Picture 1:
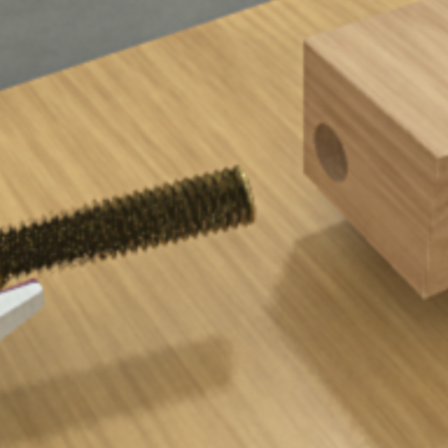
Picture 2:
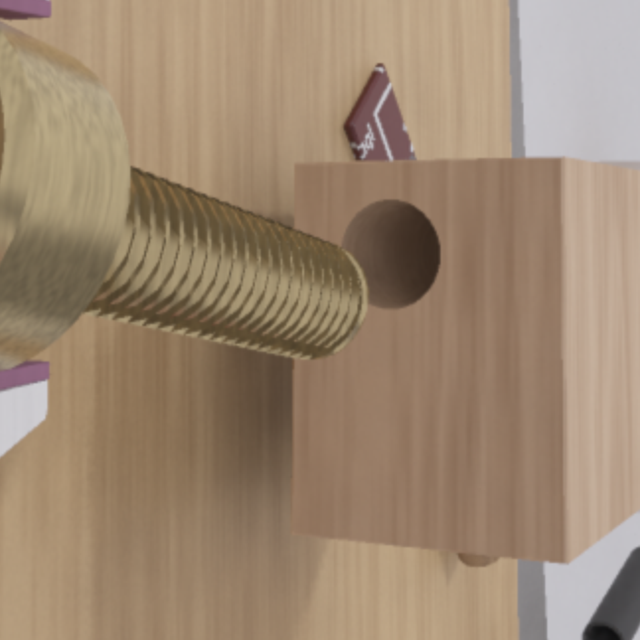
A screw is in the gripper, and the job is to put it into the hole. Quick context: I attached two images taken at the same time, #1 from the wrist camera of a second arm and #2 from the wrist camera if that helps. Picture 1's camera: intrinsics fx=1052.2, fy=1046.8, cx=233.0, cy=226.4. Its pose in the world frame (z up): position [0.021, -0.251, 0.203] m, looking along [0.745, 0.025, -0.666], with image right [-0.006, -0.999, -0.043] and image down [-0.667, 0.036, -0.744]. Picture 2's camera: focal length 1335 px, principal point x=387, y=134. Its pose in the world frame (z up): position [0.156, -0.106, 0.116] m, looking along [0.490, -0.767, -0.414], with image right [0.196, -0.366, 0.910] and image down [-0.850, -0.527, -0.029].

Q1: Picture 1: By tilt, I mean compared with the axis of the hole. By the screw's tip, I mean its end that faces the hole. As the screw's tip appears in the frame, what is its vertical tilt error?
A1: Tip tilted down
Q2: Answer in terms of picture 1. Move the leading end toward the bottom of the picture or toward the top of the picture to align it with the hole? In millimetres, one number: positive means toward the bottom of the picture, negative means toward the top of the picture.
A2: -2.3
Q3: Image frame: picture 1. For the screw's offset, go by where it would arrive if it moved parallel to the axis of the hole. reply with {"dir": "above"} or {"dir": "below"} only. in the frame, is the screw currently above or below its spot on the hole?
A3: {"dir": "below"}
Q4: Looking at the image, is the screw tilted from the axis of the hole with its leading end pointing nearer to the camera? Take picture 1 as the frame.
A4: yes
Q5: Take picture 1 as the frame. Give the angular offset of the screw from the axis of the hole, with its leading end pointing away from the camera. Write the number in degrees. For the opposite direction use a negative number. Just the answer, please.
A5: -8
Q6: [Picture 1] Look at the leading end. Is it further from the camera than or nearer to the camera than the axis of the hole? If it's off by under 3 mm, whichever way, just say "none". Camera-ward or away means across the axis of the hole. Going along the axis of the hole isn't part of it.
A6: nearer
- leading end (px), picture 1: x=246, y=194
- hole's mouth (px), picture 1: x=330, y=153
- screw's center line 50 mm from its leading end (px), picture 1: x=47, y=243
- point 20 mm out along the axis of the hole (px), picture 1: x=263, y=178
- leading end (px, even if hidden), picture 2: x=317, y=301
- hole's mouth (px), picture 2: x=389, y=254
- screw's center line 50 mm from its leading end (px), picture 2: x=79, y=231
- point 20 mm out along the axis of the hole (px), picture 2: x=329, y=255
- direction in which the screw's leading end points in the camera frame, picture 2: [0.42, 0.25, 0.87]
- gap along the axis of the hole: 28.2 mm
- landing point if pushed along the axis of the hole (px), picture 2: x=404, y=293
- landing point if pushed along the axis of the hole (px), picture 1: x=342, y=158
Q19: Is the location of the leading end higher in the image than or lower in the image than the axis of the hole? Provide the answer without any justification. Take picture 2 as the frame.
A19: lower
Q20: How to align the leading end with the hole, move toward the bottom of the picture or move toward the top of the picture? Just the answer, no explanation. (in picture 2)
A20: up
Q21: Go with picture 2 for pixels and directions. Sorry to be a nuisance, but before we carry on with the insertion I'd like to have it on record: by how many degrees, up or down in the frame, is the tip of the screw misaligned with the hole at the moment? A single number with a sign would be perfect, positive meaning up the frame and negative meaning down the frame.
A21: -10°
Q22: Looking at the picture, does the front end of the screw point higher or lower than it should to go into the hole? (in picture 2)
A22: lower
